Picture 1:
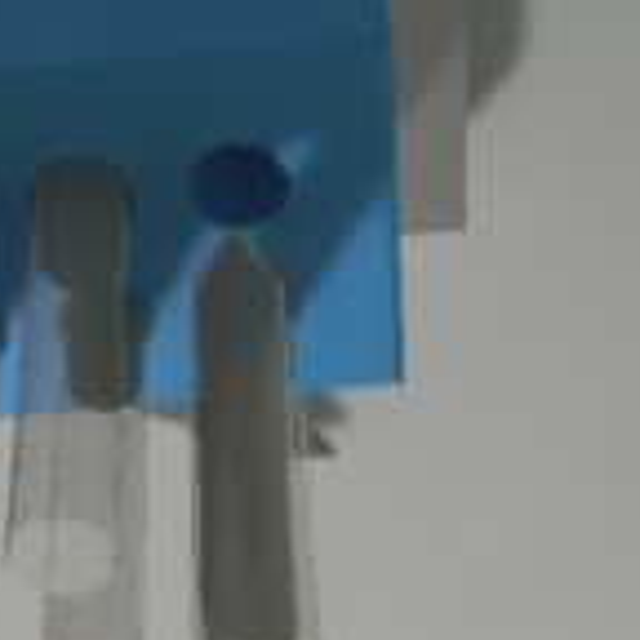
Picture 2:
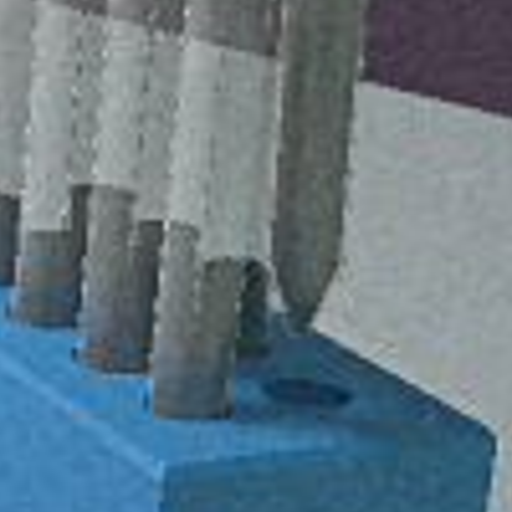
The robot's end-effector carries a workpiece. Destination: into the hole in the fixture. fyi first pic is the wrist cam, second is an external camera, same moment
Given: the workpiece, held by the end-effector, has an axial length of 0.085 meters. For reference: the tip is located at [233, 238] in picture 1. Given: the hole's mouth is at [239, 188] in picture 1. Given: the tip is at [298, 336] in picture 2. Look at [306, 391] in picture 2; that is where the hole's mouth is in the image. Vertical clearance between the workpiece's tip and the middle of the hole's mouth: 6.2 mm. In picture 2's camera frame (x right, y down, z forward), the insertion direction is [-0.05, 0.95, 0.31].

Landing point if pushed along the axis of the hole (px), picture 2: [292, 389]
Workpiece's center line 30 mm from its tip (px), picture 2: [319, 68]
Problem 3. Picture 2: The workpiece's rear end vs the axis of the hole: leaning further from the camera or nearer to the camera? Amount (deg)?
Nearer, 1°
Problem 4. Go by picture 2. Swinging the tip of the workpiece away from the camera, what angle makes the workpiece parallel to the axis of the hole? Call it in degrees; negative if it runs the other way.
-1
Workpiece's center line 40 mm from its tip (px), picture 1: [246, 557]
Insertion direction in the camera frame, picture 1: [-0.07, -0.73, 0.68]
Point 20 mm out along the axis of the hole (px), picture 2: [326, 216]
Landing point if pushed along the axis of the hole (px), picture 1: [232, 199]
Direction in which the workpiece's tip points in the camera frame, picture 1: [-0.07, -0.75, 0.66]
